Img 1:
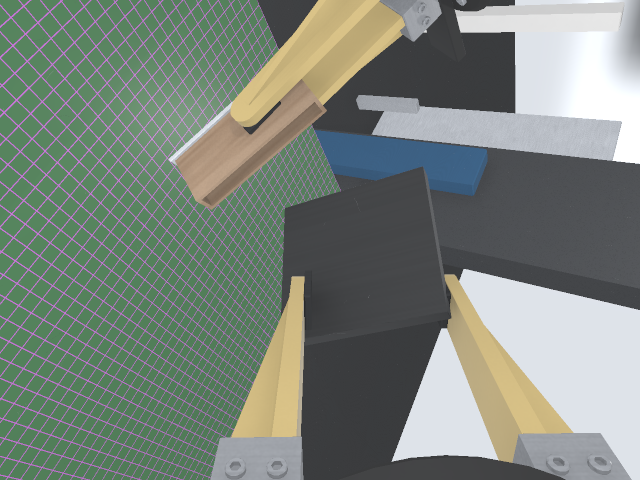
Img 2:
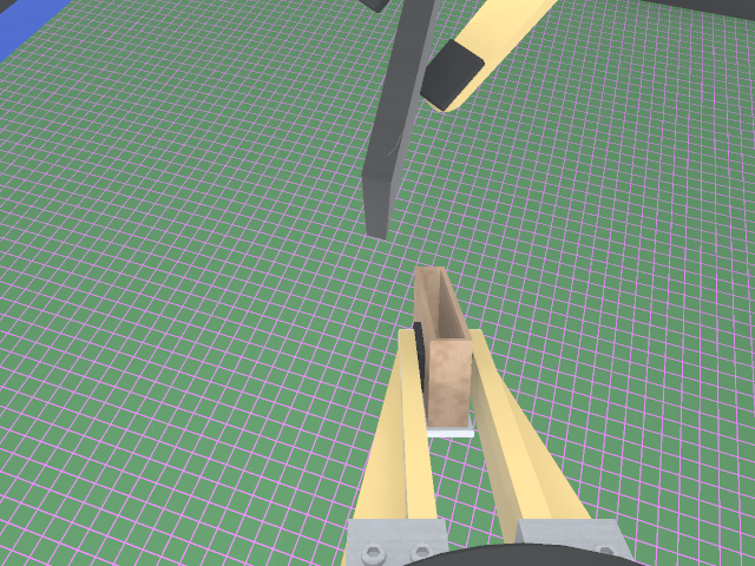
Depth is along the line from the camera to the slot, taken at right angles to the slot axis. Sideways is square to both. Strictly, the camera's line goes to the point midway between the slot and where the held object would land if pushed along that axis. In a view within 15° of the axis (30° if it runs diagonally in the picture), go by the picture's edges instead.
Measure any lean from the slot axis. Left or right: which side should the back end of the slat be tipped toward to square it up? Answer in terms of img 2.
Left
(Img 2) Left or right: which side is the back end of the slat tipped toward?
Right
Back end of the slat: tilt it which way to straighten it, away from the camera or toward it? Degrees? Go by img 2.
Toward the camera, 26°
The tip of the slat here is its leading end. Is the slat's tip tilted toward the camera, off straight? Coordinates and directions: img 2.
Yes.
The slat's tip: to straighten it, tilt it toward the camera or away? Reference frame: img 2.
Away, by 26°.
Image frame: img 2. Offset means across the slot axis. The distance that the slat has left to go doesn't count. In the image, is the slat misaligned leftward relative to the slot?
Yes
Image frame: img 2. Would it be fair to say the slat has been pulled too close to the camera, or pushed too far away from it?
pulled
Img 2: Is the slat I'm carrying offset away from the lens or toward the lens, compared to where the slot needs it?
It's offset toward the lens.
